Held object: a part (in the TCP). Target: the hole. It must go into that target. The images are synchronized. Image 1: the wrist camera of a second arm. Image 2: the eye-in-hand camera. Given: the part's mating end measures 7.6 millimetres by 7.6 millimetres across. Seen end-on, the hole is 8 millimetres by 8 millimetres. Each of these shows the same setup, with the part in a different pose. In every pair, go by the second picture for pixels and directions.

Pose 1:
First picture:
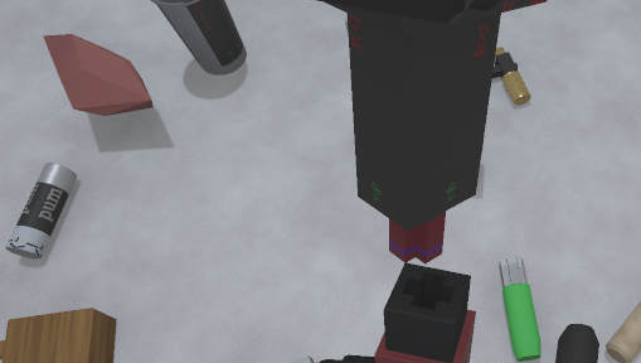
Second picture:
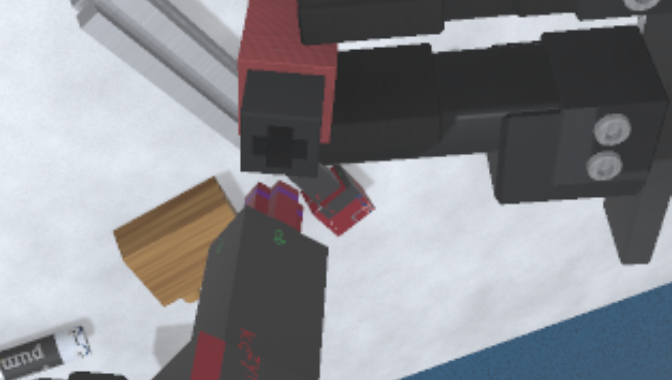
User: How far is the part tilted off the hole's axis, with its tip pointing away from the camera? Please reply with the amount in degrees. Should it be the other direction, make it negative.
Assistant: 2
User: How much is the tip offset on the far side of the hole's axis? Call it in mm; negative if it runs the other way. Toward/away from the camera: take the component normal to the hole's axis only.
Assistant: 2.2
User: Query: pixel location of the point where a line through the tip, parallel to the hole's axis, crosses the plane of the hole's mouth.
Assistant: (279, 159)
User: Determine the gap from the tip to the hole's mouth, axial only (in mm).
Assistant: 8.5

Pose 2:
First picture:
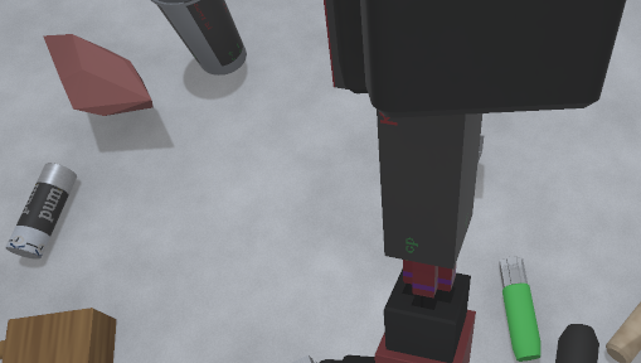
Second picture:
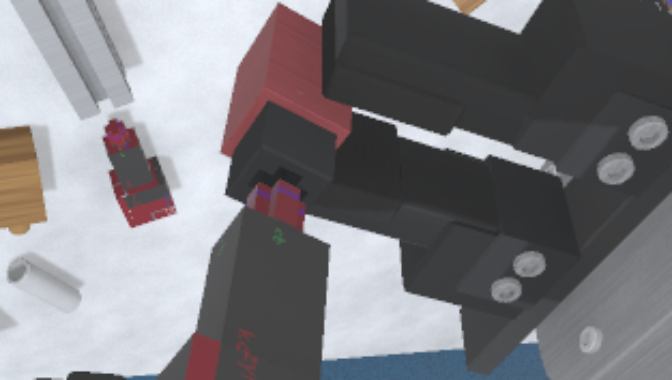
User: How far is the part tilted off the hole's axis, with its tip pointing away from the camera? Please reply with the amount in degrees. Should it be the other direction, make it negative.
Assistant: 0
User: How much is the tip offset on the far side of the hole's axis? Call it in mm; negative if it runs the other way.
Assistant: 0.0
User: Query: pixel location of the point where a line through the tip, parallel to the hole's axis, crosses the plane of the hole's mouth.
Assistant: (278, 188)
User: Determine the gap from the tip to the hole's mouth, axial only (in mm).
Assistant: 2.2

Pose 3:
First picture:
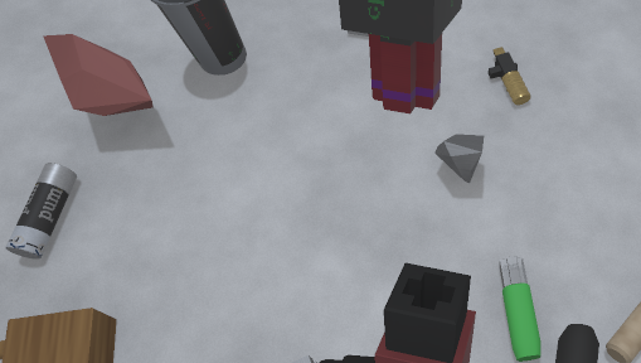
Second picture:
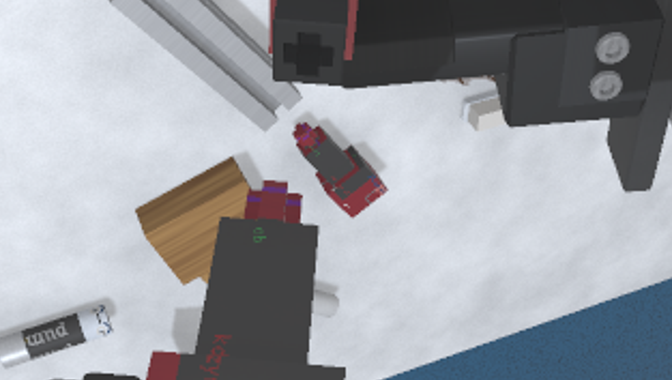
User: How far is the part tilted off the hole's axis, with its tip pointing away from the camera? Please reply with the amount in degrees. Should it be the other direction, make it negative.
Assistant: 0
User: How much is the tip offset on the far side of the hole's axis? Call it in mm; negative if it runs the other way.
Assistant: 4.4
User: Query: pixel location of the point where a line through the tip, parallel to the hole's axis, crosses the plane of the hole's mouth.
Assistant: (291, 76)
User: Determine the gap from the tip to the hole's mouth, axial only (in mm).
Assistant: 29.5
